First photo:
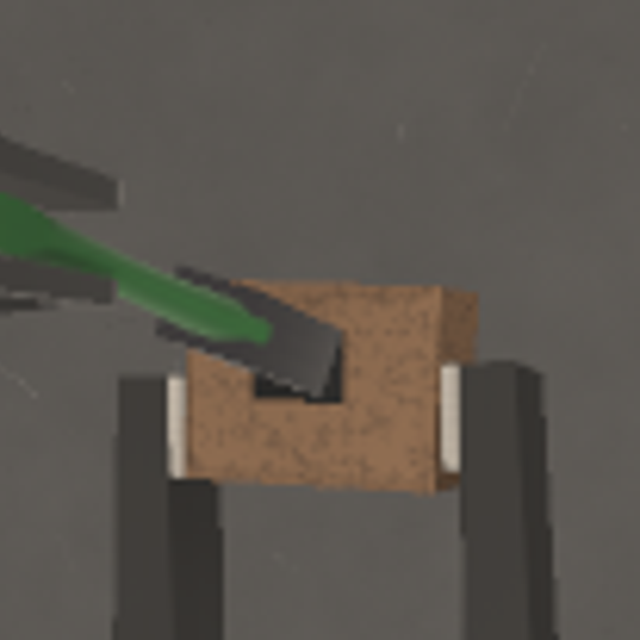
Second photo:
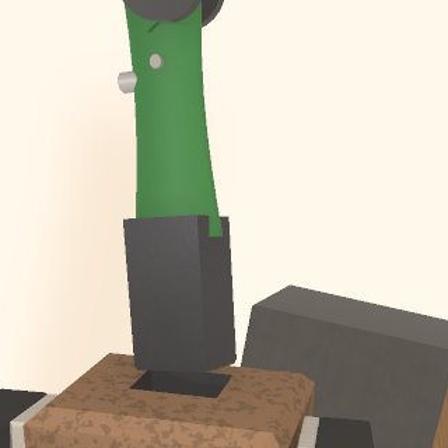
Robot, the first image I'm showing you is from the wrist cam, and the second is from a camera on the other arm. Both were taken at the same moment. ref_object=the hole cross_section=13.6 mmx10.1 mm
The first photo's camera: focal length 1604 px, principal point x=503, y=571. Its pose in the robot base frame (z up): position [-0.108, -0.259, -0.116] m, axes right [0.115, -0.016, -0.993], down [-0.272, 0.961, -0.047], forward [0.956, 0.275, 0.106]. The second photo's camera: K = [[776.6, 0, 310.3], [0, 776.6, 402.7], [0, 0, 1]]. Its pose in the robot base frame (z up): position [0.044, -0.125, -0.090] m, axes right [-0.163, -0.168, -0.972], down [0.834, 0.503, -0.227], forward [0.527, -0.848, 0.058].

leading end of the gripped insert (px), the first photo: x=293, y=351
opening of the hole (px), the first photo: x=298, y=365
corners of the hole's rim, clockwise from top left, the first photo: x=252, y=326, x=345, y=330, x=344, y=404, x=251, y=399
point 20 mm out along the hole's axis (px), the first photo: x=240, y=365
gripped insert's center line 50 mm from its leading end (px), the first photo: x=77, y=256
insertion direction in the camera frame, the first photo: [0.24, -0.13, 0.96]
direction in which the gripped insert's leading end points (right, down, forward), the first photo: [0.34, 0.07, 0.94]
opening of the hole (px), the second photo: x=182, y=381
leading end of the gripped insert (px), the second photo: x=186, y=366
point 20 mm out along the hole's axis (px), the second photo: x=181, y=253
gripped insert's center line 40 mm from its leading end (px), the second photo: x=168, y=97
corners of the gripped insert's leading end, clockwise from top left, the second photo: x=137, y=370, x=169, y=361, x=234, y=363, x=205, y=372
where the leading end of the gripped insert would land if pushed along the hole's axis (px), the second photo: x=186, y=377
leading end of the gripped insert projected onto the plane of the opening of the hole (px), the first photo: x=298, y=351
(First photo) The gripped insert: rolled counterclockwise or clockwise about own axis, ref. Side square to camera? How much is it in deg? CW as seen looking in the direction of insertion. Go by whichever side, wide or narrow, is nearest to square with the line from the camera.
counterclockwise, 5°
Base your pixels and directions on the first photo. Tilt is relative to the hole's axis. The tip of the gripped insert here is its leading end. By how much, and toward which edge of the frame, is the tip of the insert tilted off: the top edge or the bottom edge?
11° toward the bottom edge
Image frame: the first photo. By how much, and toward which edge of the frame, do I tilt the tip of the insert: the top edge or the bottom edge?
11° toward the top edge
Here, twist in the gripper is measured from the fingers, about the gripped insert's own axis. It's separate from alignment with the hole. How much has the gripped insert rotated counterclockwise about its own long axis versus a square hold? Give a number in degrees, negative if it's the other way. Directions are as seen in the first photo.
-14
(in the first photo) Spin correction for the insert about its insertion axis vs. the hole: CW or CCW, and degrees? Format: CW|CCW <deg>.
CCW 15
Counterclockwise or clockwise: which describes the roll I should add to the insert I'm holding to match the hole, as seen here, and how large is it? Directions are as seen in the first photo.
Counterclockwise, 15°.
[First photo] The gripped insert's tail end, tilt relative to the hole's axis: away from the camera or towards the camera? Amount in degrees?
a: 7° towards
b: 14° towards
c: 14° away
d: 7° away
d
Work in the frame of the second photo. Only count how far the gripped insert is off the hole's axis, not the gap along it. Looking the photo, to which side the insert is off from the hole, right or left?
Right
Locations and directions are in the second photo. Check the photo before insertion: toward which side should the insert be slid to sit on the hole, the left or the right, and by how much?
The left, 1 mm
